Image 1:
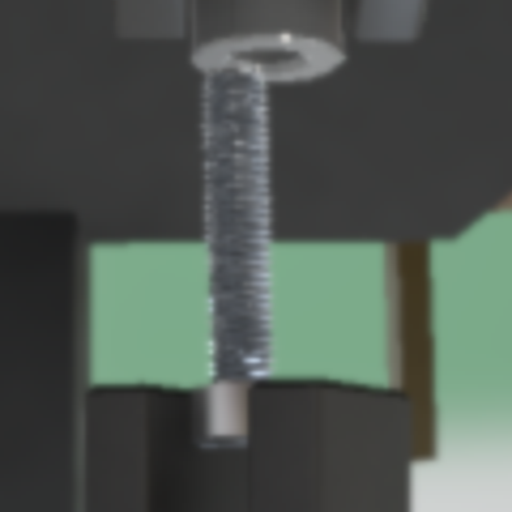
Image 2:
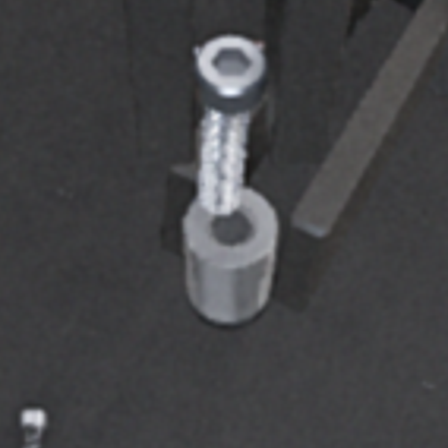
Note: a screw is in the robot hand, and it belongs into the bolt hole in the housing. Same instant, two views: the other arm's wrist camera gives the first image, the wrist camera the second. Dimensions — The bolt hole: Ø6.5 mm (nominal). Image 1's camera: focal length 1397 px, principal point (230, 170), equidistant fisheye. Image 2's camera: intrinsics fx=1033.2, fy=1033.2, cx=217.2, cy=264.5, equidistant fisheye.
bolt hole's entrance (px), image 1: (267, 62)
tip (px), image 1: (234, 76)
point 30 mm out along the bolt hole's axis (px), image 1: (269, 382)
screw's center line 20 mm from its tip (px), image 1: (239, 291)
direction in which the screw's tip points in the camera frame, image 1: [-0.03, -0.97, 0.25]
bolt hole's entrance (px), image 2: (230, 224)
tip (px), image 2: (218, 199)
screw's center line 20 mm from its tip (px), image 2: (225, 124)
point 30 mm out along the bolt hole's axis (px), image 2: (235, 113)
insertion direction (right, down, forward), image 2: [-0.01, 0.44, 0.90]
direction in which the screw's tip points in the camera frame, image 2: [-0.04, 0.45, 0.89]
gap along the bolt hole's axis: 2.0 mm
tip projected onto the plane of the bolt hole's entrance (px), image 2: (218, 205)
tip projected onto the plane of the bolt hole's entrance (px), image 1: (234, 55)

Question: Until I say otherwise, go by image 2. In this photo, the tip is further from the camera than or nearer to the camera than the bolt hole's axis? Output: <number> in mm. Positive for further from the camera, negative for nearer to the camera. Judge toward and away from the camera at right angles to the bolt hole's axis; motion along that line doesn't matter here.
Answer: +3.2

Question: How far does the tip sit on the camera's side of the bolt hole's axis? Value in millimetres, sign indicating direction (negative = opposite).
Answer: -3.2
